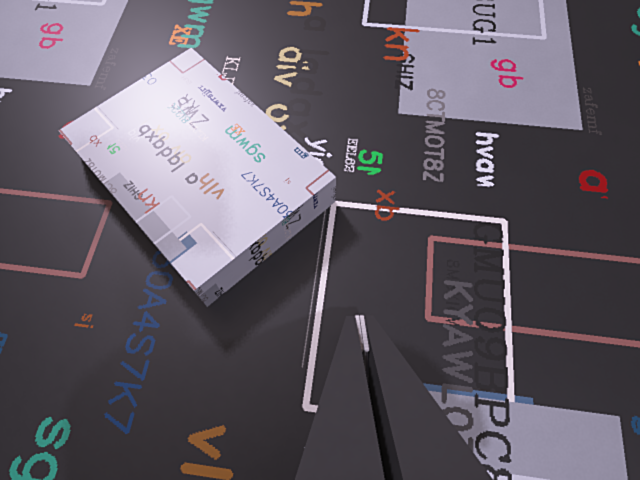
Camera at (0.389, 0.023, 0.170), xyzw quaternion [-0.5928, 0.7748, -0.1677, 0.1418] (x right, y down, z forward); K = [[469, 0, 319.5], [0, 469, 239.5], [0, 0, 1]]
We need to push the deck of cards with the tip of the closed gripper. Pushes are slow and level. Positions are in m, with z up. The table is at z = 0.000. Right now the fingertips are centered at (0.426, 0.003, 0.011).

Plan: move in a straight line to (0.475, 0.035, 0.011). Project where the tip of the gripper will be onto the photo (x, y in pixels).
(242, 228)

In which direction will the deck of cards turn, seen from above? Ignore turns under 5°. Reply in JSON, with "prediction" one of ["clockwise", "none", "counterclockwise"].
{"prediction": "none"}

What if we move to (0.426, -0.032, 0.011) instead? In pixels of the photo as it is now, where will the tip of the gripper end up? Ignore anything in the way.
(456, 303)

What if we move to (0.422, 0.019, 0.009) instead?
(318, 352)
